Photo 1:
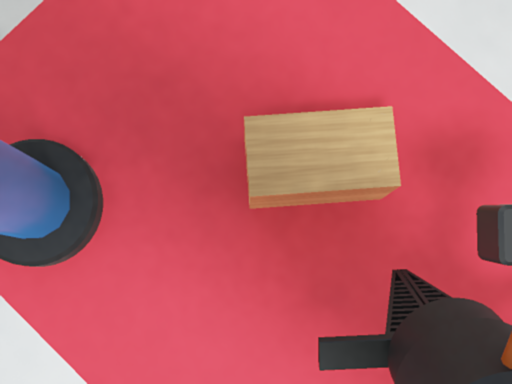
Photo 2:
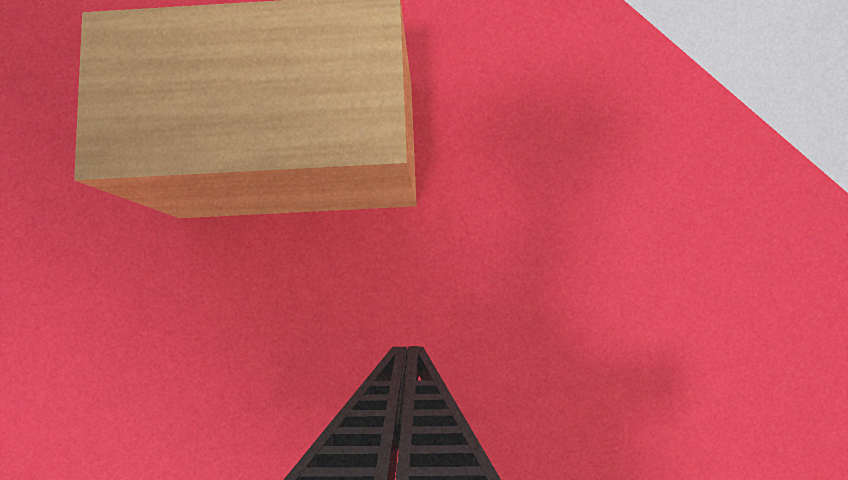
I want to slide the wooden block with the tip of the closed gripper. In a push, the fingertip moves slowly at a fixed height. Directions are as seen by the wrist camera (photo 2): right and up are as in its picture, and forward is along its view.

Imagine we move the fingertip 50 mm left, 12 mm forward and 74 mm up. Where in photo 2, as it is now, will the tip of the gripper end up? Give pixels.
[255, 120]

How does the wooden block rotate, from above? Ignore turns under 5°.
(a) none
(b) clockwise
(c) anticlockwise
a
